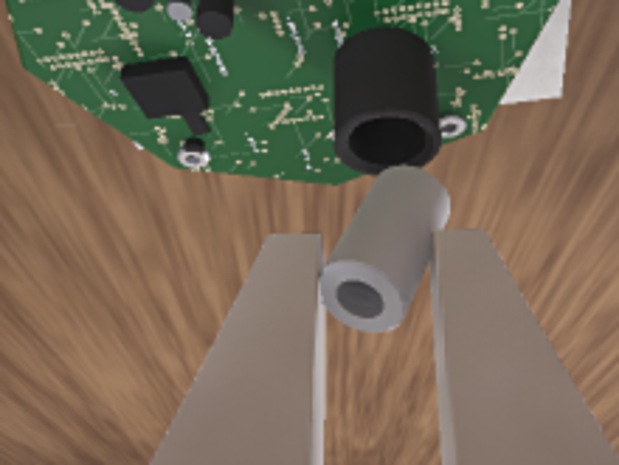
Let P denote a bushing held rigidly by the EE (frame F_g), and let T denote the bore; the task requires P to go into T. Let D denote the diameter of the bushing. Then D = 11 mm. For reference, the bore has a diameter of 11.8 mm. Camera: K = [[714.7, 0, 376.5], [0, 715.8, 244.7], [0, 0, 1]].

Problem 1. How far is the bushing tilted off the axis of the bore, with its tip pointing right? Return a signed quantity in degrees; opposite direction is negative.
19.7

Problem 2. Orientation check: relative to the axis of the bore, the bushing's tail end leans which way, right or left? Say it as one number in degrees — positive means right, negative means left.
-19.7

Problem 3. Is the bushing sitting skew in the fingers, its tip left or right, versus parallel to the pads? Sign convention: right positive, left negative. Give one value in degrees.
20.2

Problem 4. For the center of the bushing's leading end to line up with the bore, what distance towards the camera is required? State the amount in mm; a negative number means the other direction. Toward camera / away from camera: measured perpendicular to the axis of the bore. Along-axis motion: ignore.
-4.5

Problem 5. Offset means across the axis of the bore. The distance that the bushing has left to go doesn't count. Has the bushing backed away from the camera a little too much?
No

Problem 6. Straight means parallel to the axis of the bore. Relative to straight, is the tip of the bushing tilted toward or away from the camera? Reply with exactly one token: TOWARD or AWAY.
AWAY

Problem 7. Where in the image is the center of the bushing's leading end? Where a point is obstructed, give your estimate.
(410, 200)

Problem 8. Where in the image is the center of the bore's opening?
(387, 146)

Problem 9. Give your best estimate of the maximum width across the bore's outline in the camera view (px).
79 px

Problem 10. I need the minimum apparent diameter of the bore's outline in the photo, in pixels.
48 px

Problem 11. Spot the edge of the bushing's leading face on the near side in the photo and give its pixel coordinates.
(414, 166)

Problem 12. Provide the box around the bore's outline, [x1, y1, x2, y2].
[348, 121, 427, 169]

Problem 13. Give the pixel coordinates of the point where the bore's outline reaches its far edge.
(389, 169)

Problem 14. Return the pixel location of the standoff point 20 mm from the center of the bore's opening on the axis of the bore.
(393, 266)

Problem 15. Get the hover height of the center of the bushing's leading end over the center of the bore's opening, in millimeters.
12.5 mm

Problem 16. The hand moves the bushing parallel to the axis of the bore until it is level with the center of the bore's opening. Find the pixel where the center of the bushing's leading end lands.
(406, 126)

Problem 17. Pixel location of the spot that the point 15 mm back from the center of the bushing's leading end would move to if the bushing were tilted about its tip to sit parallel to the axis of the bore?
(417, 302)
